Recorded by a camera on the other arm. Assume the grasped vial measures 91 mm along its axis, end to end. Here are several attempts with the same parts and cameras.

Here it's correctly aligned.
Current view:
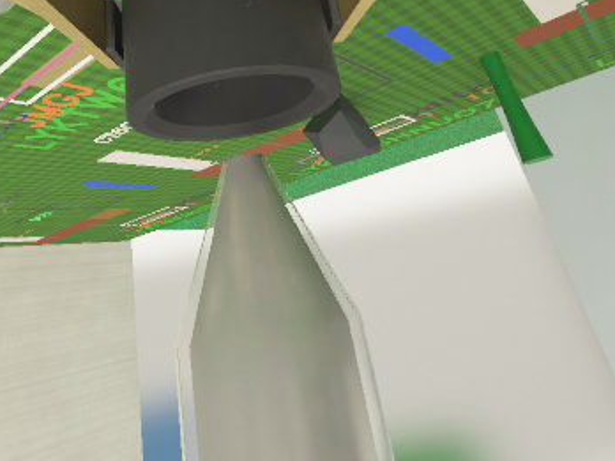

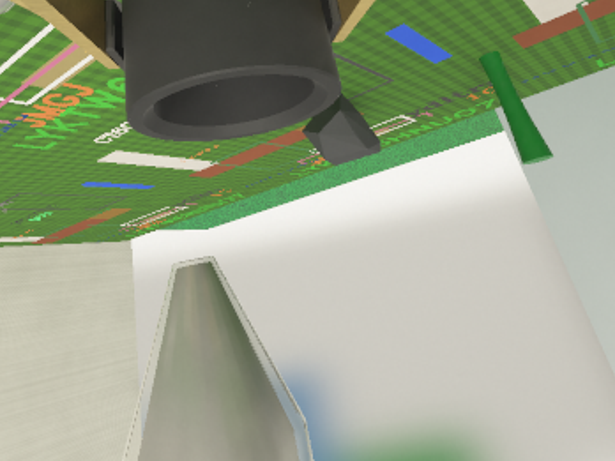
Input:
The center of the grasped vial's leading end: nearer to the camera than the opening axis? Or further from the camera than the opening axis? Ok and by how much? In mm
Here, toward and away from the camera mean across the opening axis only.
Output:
further, 8.3 mm
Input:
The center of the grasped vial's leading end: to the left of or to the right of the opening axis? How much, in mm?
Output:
left, 10.8 mm

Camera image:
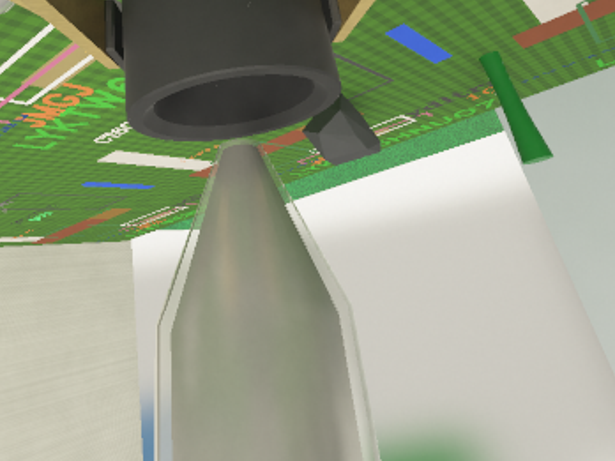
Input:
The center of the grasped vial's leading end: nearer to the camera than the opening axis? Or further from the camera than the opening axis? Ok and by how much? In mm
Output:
nearer, 2.3 mm
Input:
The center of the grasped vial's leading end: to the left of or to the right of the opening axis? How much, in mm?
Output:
left, 0.3 mm

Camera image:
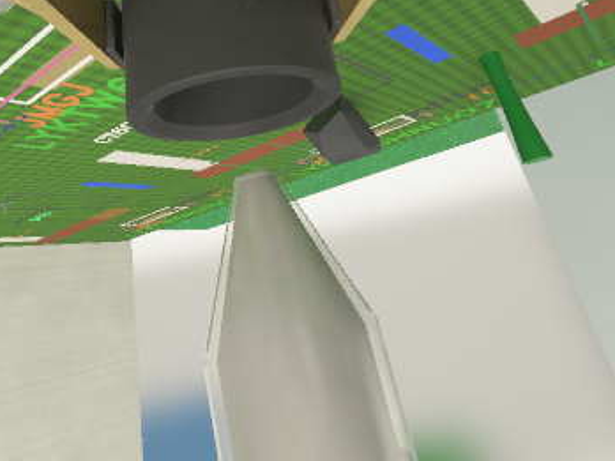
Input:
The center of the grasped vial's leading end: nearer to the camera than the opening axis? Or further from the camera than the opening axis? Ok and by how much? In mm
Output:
further, 2.4 mm
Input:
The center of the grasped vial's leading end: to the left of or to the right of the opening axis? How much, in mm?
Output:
right, 1.5 mm
